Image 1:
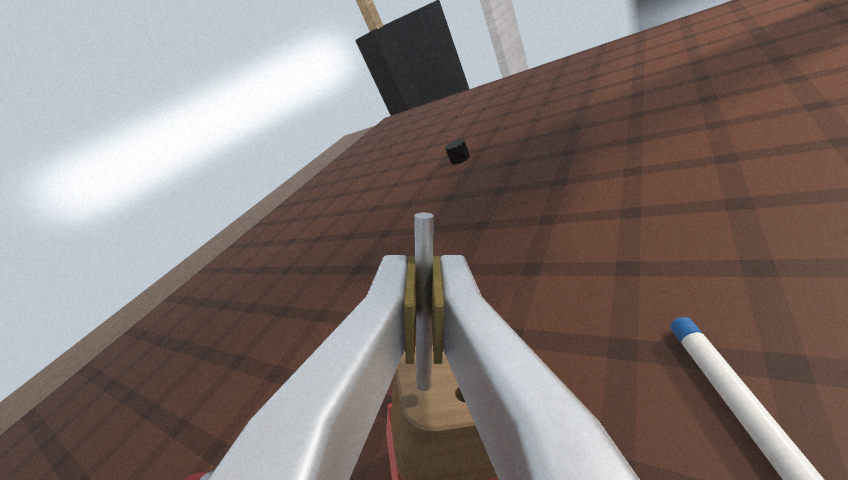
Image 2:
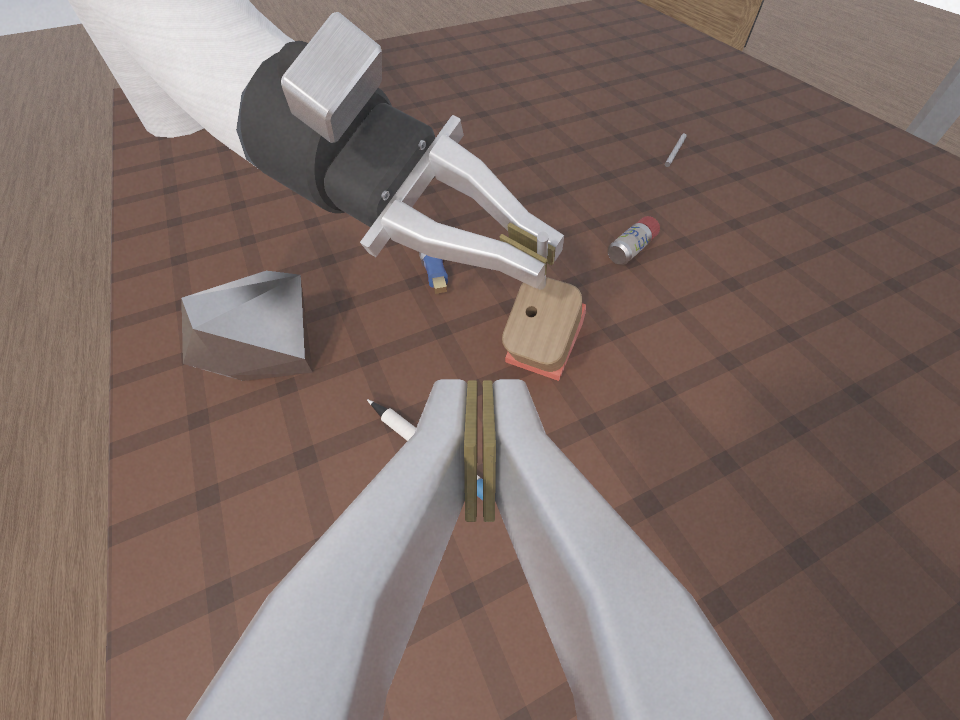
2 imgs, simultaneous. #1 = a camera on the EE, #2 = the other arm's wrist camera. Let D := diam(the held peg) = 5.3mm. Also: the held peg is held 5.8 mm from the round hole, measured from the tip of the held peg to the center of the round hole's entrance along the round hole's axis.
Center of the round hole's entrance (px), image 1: (464, 393)
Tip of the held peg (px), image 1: (423, 385)
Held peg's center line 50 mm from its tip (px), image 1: (424, 257)
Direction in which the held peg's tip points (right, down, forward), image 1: [0.00, 0.92, 0.39]
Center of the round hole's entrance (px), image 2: (531, 311)
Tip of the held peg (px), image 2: (540, 285)
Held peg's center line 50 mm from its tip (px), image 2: (542, 249)
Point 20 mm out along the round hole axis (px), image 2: (527, 302)
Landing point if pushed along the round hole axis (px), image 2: (541, 288)
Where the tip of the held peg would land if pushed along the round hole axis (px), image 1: (422, 396)
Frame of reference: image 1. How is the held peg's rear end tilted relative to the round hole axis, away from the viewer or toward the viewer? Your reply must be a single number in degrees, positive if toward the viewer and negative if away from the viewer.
-2
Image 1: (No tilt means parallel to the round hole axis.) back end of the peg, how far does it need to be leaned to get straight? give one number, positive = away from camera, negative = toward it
-2°
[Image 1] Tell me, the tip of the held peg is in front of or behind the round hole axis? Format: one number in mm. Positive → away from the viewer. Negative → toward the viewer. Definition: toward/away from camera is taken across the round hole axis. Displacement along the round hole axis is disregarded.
-5
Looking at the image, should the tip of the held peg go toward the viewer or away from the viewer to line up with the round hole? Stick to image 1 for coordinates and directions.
Away
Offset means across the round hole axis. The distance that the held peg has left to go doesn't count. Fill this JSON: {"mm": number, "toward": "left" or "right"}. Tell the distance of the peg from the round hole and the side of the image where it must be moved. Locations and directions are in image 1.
{"mm": 15, "toward": "right"}
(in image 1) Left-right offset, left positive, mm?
15 mm
